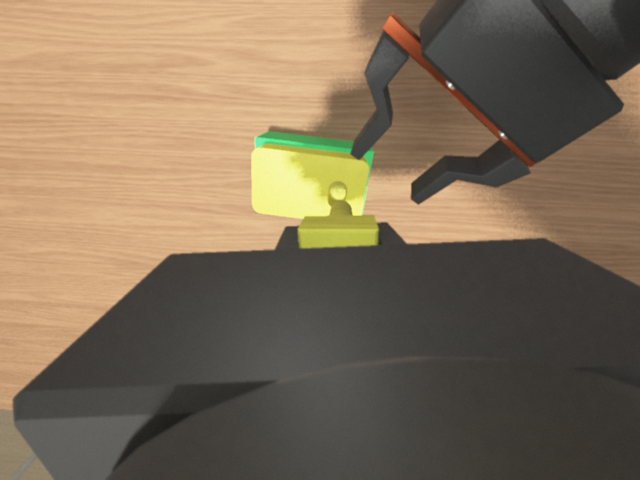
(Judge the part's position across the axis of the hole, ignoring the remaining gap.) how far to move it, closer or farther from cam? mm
farther, 1.7 mm
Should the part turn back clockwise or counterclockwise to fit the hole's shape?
clockwise
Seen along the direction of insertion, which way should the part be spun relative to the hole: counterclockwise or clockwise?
It should be spun clockwise.
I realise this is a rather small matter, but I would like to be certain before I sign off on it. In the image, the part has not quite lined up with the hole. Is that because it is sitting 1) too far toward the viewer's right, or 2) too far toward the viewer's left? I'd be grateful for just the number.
1
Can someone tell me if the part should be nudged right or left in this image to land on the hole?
It should be nudged left.
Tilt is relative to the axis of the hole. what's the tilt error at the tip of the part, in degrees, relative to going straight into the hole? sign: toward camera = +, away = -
-6°
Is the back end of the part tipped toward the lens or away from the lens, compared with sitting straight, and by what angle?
Toward the lens, 6°
